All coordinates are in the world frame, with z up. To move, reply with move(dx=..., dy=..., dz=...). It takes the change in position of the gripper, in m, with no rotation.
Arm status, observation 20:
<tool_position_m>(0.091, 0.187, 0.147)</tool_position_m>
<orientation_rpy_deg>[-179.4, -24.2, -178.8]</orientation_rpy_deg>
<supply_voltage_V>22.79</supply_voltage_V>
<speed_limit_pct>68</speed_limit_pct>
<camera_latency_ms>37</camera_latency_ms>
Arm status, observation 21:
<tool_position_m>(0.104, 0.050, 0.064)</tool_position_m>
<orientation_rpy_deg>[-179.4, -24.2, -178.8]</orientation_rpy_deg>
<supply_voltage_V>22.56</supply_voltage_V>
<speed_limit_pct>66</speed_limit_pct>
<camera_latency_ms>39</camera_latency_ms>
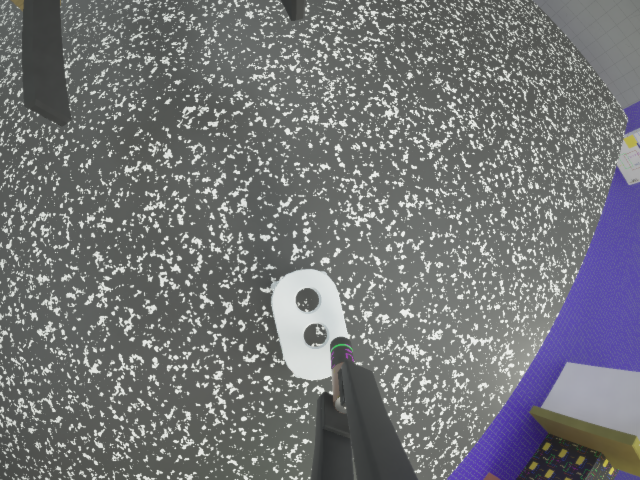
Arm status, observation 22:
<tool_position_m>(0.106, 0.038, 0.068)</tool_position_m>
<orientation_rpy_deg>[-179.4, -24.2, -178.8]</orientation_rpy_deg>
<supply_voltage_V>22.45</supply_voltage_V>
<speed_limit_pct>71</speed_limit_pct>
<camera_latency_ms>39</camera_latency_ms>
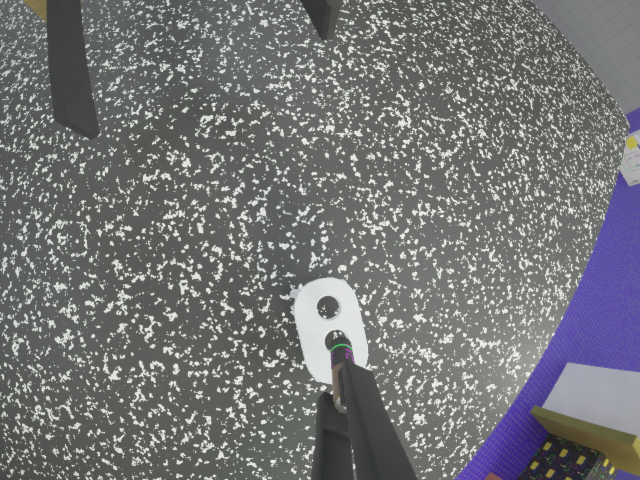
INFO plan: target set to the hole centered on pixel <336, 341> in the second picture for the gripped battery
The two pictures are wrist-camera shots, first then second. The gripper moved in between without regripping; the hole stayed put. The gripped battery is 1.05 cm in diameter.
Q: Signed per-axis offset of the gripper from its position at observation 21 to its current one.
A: (0.002, -0.012, 0.004)
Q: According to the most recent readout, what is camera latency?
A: 39 ms
